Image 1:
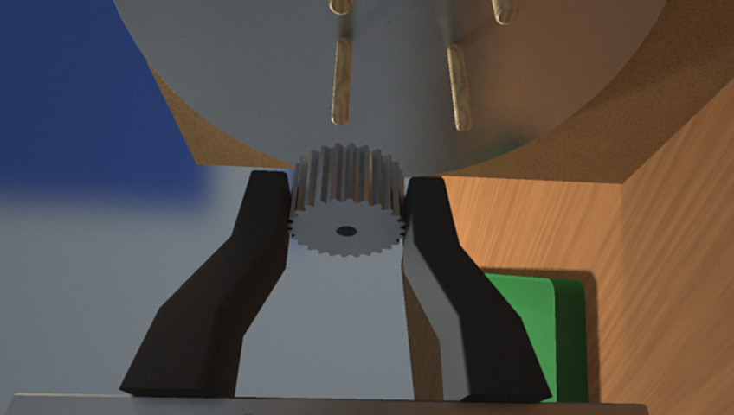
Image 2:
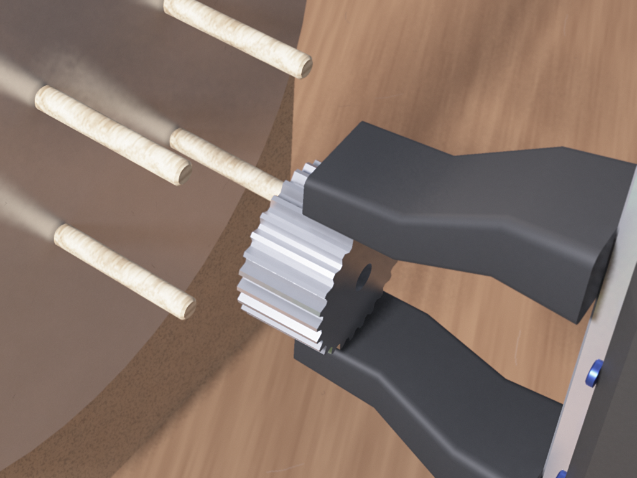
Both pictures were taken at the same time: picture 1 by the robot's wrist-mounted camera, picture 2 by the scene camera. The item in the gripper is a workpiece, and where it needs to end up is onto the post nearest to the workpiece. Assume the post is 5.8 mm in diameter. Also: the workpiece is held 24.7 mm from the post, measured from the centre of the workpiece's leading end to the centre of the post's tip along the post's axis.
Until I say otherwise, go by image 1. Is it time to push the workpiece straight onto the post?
Not yet. Swing the workpiece's tail end 2.4° further from the camera, pivoting on its leading end. Move the workpiece 4 mm to the left and 1 mm further from the camera. Then slide it straight on.
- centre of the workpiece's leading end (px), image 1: [348, 179]
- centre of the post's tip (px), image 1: [339, 120]
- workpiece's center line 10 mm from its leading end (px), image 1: [347, 206]
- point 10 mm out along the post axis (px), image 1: [338, 143]
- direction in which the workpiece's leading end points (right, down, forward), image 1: [0.01, -0.84, 0.54]
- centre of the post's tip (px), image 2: [185, 174]
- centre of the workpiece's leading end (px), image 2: [285, 237]
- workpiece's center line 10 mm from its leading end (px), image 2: [327, 258]
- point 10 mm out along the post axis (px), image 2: [223, 195]
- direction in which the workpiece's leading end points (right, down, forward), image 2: [-0.84, -0.42, 0.34]
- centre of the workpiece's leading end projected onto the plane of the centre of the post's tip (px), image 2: [189, 184]
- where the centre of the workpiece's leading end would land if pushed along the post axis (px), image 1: [351, 118]
